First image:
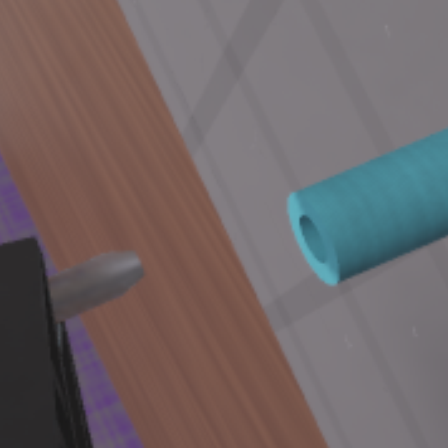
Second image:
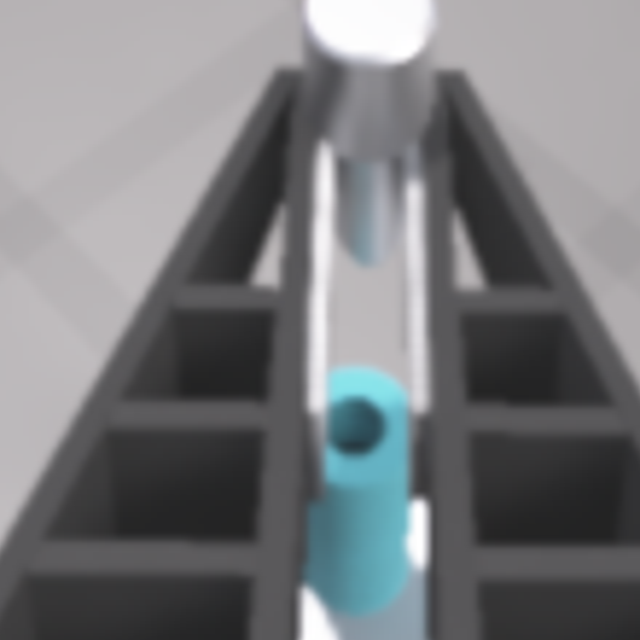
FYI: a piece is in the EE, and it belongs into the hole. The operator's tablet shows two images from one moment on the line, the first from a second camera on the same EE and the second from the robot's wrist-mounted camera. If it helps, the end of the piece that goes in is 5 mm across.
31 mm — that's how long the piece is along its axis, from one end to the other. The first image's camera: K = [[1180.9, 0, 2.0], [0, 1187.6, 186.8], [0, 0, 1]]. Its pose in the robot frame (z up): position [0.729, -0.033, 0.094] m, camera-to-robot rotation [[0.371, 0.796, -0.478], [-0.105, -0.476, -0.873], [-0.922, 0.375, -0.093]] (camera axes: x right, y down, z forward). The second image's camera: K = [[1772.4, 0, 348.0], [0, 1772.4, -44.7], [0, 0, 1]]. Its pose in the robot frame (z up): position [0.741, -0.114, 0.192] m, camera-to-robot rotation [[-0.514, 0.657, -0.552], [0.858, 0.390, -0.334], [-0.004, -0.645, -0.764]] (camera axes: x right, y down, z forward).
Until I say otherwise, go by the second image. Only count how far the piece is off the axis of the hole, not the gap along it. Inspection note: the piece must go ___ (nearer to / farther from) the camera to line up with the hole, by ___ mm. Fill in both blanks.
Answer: Nearer to, 6.2 mm

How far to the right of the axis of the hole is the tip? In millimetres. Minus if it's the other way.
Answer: +1.2

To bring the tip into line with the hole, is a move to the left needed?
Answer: Yes

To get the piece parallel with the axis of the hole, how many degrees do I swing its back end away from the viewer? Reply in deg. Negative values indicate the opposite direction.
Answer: 0
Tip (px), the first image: (138, 263)
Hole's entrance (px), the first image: (312, 238)
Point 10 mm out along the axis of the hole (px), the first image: (227, 275)
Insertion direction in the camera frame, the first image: [0.92, -0.37, 0.09]
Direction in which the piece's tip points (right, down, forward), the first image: [0.92, -0.38, 0.09]
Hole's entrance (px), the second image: (354, 425)
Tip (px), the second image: (370, 251)
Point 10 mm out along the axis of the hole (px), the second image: (354, 369)
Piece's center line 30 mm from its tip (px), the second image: (368, 13)
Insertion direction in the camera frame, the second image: [0.00, 0.64, 0.76]
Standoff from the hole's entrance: 17.4 mm
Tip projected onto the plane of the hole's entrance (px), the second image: (369, 357)
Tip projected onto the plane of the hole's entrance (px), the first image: (283, 202)
